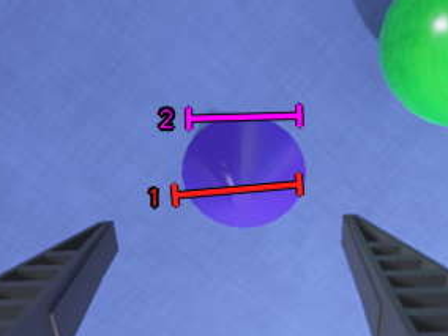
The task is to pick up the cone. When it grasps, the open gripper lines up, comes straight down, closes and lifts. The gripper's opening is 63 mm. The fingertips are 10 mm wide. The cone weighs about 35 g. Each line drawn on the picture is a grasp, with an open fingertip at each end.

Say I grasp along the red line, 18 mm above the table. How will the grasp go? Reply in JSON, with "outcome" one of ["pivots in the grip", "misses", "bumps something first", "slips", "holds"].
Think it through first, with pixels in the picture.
Open fingertips: (175, 195) and (299, 184)
Way in: clear.
The fingers overlap it by 10 mm from their tips.
They meet a corner or a slope.
That's too steep for friction to hold.
Answer: {"outcome": "slips"}
